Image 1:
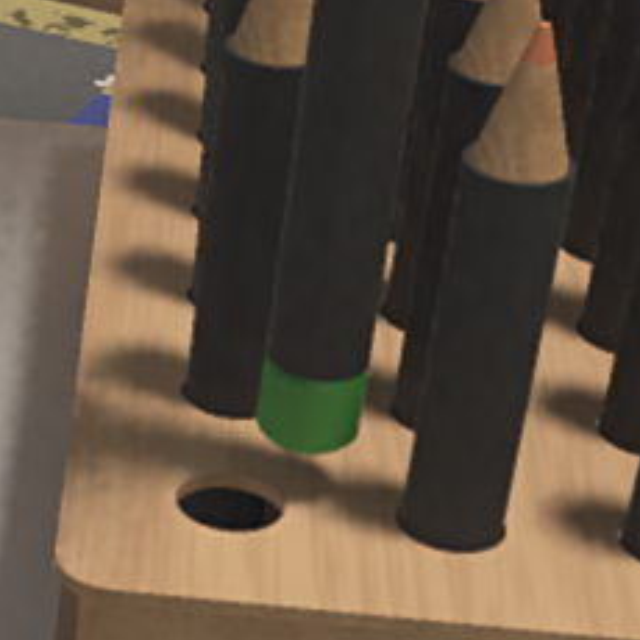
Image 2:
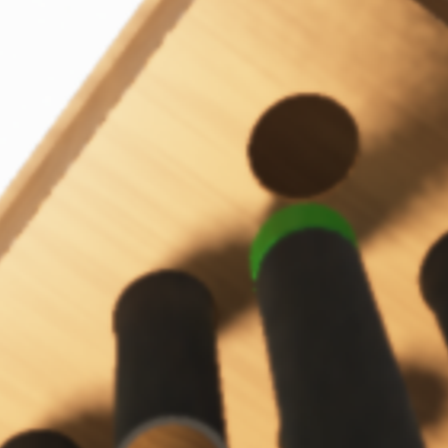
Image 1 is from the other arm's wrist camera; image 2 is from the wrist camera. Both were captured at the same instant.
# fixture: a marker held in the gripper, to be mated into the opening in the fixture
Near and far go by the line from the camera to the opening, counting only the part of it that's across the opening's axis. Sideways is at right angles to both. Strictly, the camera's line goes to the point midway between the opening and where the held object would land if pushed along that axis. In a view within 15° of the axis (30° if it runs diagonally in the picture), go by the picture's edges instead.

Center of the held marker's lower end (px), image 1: (306, 432)
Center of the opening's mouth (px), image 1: (230, 502)
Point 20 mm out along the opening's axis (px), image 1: (248, 362)
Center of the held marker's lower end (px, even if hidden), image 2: (302, 251)
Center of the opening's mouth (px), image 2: (303, 148)
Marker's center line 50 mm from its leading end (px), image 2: (341, 403)
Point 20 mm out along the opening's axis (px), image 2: (317, 193)
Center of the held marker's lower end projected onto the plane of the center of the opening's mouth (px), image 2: (298, 234)
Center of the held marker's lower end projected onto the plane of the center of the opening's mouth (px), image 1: (299, 482)
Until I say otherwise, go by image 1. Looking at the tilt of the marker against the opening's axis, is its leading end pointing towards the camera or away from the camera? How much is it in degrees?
0.0 degrees
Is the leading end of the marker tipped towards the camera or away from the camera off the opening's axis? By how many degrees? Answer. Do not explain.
0.0 degrees
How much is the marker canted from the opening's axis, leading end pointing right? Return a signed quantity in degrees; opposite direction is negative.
-0.1
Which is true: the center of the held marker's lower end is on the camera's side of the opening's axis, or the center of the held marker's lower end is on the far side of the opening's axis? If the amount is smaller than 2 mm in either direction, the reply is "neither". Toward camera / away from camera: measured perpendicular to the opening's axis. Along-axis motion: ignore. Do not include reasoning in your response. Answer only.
Far side
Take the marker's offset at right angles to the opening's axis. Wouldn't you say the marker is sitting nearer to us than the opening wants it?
No
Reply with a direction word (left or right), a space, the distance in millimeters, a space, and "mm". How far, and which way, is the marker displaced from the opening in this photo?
right 8.3 mm
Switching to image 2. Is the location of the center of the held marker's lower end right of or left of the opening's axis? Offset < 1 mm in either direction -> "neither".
Left
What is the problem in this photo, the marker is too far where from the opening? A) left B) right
A
